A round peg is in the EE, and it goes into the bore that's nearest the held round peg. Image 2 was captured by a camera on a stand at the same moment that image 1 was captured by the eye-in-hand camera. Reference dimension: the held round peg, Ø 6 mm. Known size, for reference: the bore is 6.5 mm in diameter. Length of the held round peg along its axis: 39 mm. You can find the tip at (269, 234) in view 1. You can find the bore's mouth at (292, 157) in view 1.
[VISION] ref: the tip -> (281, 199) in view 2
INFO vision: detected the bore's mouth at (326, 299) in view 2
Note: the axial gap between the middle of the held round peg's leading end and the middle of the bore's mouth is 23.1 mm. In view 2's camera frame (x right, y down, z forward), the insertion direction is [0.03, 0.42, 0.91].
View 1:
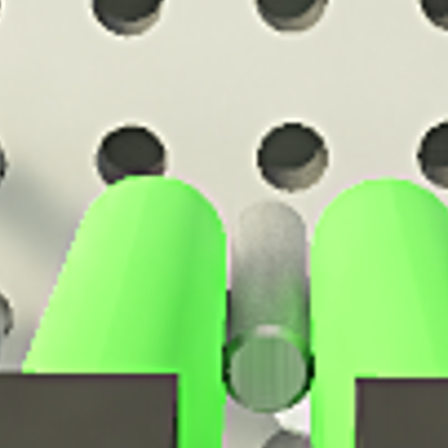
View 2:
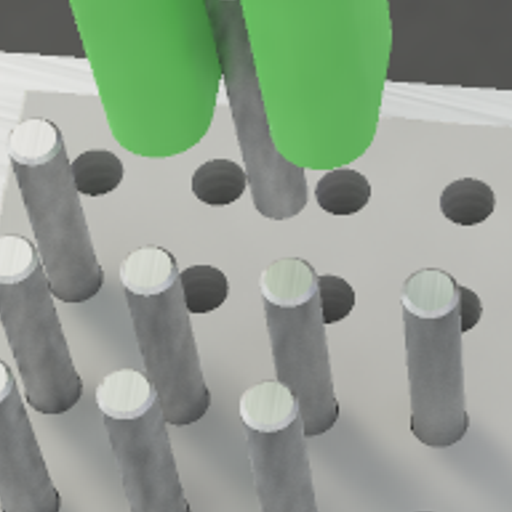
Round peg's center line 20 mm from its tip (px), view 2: (256, 87)
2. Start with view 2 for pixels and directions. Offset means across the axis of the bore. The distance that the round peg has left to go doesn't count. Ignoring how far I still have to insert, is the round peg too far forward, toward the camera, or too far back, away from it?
It's too far forward.
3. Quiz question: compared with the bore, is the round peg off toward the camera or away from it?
Toward it
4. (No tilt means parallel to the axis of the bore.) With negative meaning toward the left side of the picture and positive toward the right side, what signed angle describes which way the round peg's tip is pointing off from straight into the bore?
+2°
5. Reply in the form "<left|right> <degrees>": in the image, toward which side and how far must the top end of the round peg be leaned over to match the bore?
right 2
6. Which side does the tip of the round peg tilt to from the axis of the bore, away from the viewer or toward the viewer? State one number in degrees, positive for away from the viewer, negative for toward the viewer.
-1
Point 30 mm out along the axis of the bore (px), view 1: (311, 231)
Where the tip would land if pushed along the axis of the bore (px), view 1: (260, 177)
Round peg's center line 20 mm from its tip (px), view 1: (268, 296)
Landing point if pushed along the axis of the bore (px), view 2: (298, 310)
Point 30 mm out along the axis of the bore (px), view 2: (306, 150)
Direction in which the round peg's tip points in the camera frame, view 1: [0.01, -0.25, 0.97]
